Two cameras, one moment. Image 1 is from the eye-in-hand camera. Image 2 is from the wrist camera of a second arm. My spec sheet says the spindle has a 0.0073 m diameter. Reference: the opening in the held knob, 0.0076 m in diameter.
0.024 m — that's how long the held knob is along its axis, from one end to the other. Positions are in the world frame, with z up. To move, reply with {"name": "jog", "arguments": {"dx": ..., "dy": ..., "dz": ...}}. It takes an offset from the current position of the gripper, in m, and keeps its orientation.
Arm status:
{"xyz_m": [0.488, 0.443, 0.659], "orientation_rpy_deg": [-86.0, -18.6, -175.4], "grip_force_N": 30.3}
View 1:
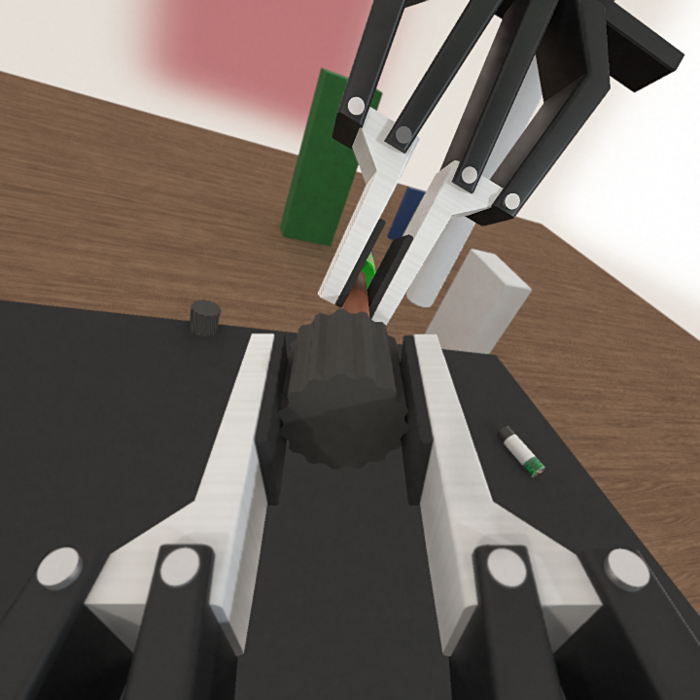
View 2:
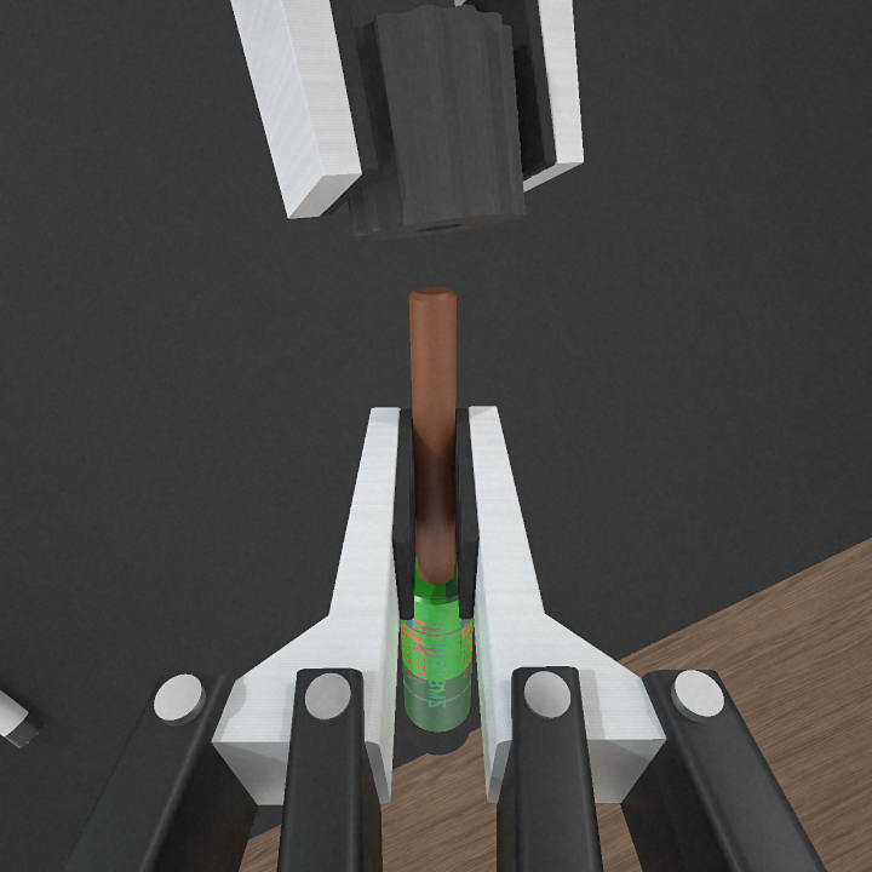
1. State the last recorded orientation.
[-86.0, -18.6, -175.4]
